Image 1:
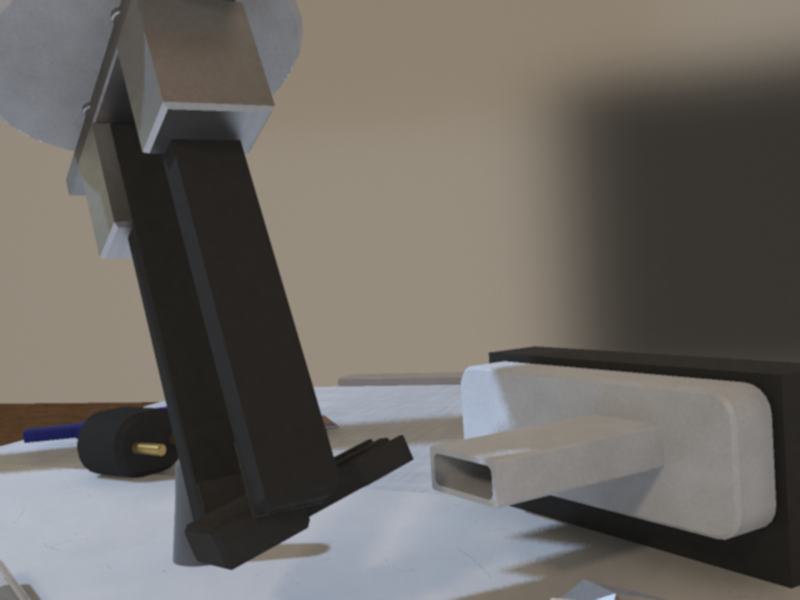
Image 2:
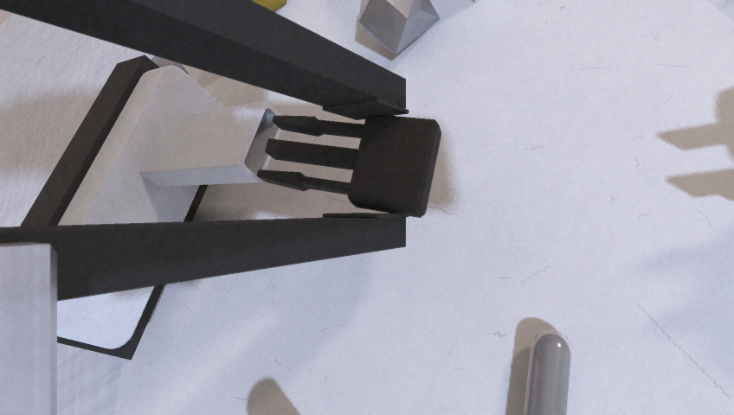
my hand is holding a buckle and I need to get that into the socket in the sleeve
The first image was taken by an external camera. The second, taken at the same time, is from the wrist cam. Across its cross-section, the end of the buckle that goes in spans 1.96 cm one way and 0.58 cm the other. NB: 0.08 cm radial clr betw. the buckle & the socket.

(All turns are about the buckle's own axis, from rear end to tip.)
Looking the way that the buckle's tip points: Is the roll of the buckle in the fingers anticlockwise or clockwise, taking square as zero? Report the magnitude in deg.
clockwise, 15 degrees
